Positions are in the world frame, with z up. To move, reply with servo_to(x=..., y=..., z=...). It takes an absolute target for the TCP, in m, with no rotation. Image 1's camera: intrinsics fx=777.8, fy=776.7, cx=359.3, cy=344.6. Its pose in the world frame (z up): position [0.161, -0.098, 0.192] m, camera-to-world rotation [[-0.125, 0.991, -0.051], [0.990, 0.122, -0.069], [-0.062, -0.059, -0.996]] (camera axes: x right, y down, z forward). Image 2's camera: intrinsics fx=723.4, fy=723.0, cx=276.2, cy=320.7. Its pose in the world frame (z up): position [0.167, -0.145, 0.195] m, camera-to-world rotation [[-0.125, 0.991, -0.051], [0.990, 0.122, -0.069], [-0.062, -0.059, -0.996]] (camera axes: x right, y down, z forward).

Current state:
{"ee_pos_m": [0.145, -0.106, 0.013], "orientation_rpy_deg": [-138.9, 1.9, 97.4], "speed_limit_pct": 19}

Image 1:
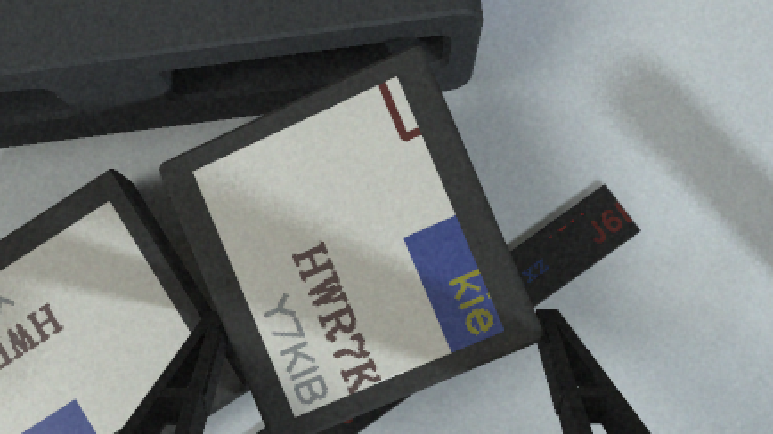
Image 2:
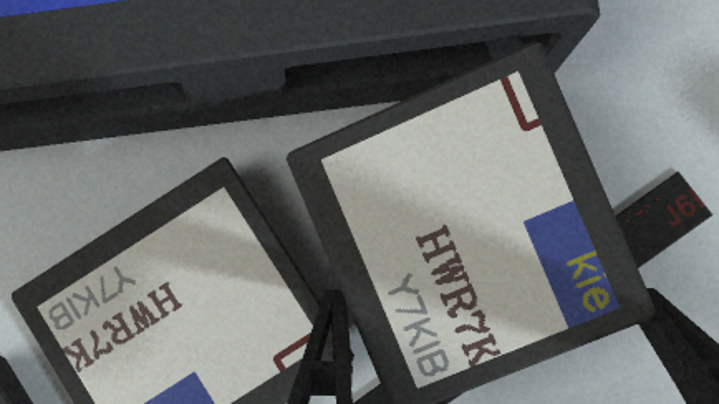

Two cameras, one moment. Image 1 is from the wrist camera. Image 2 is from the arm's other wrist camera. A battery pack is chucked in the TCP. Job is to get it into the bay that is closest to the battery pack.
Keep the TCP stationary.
servo_to(x=0.145, y=-0.106, z=0.013)
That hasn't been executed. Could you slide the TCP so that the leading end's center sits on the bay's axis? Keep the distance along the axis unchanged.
servo_to(x=0.144, y=-0.103, z=0.010)
